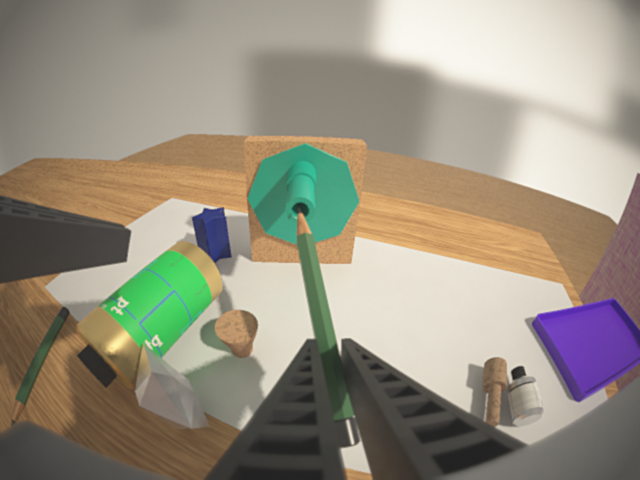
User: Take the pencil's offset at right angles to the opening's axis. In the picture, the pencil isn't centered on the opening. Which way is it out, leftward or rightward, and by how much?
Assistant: Leftward, 1.0 mm
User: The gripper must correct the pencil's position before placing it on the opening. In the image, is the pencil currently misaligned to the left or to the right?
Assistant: To the left
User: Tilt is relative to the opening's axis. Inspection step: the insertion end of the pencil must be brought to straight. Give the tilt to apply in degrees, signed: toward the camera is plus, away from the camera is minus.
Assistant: -22.0°
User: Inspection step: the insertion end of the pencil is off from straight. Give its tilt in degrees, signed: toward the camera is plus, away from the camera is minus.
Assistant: 22.0°
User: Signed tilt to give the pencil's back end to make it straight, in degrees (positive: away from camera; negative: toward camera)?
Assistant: -22.0°
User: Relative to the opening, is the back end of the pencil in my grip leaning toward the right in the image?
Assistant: Yes
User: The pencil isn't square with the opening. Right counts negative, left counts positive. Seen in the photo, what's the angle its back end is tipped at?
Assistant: -11.0°
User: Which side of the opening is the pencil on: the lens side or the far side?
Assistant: the lens side
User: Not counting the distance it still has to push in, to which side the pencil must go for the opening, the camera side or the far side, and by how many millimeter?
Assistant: To the far side, 3.3 mm.
